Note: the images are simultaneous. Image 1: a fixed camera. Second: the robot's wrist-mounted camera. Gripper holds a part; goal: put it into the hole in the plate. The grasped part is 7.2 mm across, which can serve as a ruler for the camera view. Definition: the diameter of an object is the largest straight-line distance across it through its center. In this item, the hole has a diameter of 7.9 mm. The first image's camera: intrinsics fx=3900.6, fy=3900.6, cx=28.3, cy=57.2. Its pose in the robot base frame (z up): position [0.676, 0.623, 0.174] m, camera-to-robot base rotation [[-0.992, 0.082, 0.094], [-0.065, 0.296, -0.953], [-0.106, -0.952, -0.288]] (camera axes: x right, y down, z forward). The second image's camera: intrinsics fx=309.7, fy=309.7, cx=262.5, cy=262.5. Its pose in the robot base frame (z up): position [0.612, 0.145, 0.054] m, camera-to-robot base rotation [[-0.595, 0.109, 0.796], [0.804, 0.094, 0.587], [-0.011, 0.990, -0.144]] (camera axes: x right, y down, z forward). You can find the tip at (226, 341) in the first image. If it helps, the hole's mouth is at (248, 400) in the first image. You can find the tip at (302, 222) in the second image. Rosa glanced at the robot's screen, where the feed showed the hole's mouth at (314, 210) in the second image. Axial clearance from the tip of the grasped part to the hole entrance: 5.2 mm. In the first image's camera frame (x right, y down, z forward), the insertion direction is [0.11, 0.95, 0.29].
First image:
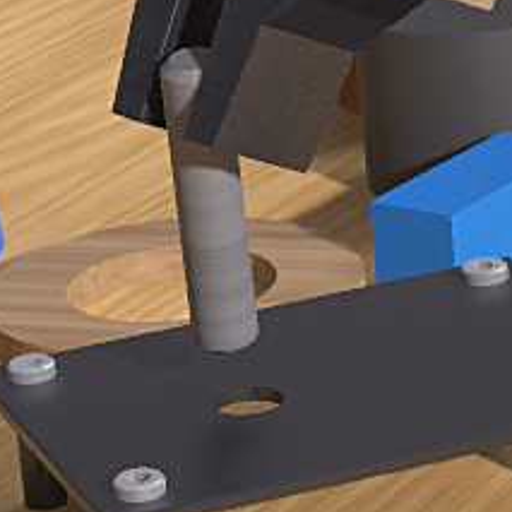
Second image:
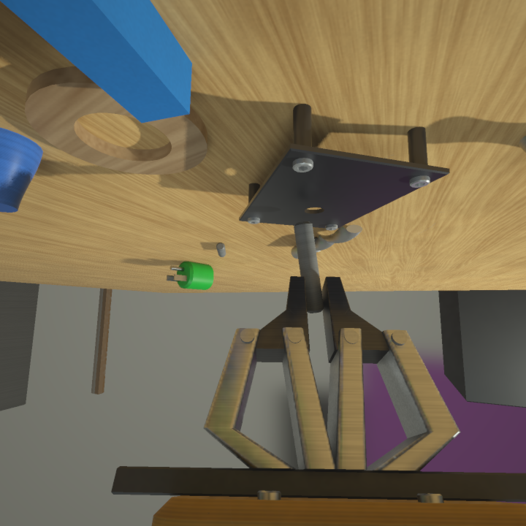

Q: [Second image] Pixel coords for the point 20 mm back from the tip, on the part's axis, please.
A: (309, 273)
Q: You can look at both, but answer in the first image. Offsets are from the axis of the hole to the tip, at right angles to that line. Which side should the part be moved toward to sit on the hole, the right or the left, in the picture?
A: right
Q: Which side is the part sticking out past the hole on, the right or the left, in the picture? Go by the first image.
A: left
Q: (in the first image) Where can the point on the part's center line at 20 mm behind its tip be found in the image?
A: (207, 182)
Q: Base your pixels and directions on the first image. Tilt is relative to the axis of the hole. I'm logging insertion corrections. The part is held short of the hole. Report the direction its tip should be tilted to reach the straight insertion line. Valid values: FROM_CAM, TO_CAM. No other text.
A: TO_CAM
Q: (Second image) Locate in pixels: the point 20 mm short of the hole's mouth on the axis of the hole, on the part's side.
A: (314, 260)
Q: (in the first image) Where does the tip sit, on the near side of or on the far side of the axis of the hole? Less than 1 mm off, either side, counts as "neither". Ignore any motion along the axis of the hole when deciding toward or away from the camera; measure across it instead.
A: far side
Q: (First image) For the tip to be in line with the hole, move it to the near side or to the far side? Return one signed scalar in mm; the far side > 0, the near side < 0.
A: -5
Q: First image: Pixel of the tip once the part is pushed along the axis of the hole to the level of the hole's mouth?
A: (230, 386)
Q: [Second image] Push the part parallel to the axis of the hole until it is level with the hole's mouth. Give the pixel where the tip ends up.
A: (302, 209)
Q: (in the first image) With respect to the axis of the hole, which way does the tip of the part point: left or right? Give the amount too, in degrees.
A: 1° right
